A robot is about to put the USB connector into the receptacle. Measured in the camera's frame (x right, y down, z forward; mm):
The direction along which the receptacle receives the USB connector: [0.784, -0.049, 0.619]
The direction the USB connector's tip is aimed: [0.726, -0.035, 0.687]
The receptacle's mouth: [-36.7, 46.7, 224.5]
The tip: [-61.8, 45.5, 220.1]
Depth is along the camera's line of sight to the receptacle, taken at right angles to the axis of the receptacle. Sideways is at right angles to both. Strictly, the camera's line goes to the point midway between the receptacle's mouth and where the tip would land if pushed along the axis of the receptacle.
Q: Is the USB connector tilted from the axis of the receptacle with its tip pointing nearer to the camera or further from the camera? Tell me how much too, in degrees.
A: Further, 5 degrees

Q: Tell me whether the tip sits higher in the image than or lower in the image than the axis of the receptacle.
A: Higher

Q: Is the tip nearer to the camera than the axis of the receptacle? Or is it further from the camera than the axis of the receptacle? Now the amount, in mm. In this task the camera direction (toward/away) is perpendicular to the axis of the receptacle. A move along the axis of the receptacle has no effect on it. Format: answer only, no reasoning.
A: Further, 11.2 mm

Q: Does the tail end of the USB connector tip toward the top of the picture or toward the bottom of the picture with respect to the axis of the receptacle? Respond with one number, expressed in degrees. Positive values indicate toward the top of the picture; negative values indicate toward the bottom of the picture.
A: 0
